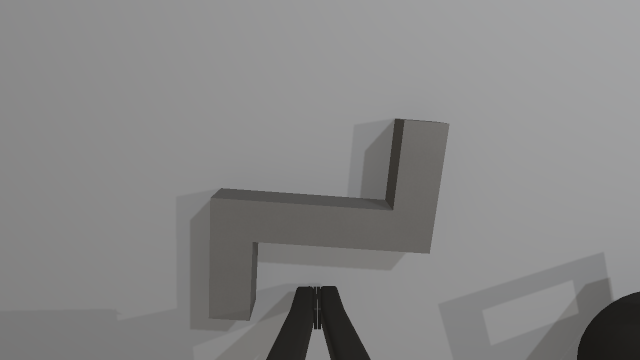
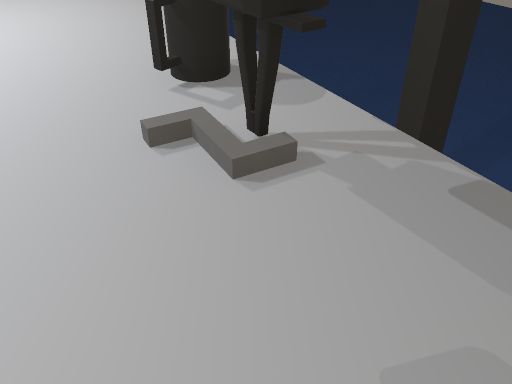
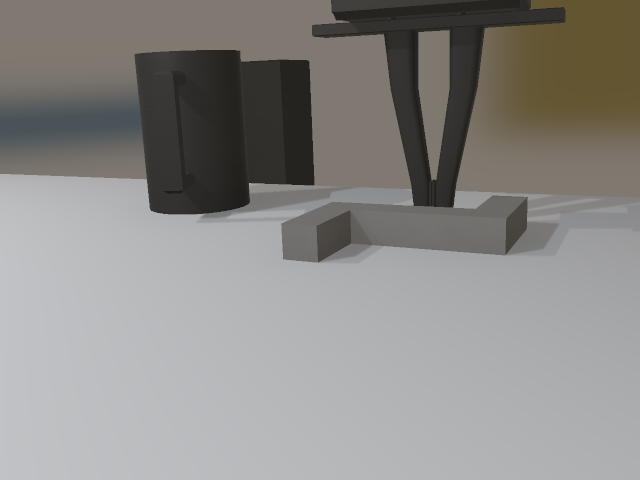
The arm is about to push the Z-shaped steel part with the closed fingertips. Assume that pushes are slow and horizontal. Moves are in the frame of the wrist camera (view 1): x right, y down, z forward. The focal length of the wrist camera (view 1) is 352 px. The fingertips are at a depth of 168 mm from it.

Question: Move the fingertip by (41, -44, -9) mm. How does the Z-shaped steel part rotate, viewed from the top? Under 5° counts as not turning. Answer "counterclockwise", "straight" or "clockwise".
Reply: counterclockwise
